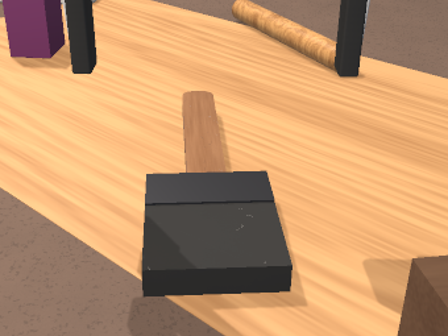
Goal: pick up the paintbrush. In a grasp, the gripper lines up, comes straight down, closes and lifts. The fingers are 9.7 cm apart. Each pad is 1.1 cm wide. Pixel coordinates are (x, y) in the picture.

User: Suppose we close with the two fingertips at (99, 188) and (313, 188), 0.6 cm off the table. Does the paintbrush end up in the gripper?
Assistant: Yes.
